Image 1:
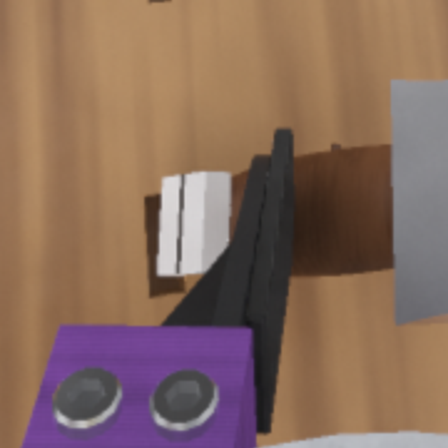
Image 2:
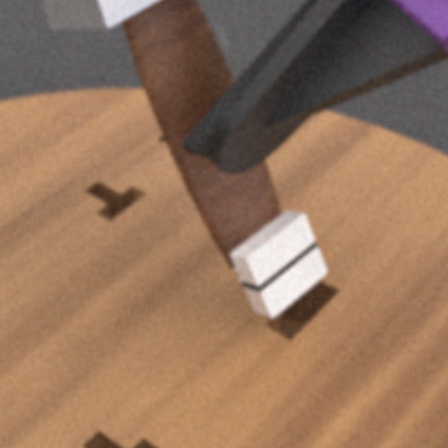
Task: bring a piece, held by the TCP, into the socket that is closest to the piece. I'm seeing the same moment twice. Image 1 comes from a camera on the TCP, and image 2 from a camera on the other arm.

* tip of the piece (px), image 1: (195, 226)
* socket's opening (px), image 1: (193, 238)
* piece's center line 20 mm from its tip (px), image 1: (292, 216)
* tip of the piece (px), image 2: (275, 288)
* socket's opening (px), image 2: (282, 295)
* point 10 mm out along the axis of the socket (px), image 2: (283, 243)
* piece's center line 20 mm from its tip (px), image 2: (224, 165)
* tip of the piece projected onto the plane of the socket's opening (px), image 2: (275, 301)
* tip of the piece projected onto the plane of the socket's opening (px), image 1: (193, 225)
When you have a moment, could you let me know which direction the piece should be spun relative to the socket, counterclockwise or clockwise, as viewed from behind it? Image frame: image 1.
Counterclockwise
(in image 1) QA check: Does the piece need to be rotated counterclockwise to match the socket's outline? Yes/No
Yes
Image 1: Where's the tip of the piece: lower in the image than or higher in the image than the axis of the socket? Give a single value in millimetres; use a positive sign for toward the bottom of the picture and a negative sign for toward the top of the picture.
-1.5
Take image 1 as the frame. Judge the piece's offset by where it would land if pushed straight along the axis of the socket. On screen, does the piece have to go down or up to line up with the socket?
Down
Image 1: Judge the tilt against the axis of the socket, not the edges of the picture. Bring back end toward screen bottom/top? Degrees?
Toward screen bottom, 4°
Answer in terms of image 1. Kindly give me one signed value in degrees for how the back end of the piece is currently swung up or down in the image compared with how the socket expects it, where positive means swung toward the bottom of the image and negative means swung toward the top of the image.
-4°
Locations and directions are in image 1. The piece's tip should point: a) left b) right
b
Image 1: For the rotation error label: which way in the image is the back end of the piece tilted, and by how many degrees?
Right, 26°
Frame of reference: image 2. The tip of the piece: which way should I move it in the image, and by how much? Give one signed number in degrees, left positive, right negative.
22°
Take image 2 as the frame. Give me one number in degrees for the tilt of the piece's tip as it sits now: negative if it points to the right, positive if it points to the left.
-22°
